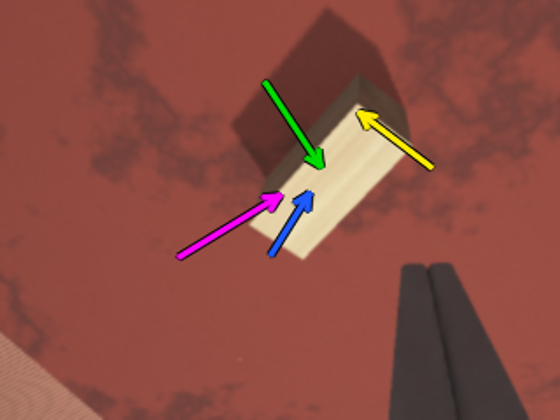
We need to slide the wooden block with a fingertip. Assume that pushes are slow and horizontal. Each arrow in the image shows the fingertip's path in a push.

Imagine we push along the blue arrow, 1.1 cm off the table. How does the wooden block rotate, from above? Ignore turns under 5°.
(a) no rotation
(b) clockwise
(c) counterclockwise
a
